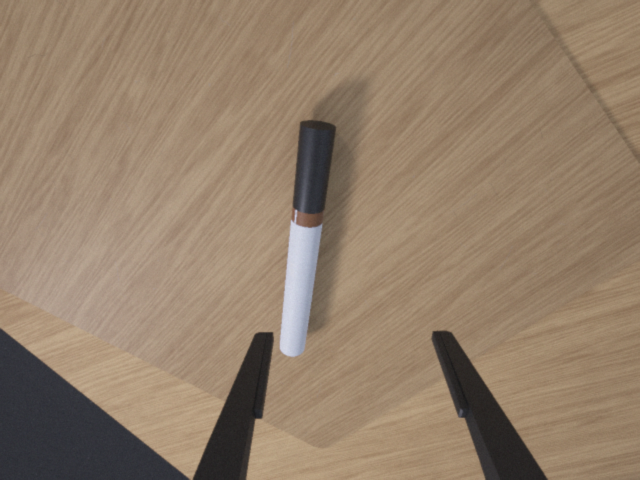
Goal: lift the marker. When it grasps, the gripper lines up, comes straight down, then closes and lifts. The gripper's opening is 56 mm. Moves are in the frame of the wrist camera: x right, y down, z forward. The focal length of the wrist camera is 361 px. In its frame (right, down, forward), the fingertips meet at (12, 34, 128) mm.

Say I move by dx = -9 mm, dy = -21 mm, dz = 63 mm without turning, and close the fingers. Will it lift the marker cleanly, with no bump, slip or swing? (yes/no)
no

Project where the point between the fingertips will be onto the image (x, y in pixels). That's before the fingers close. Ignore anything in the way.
(325, 264)

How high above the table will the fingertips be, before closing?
14 mm

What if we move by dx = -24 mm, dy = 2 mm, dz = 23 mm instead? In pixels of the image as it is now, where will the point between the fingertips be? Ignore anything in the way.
(289, 325)
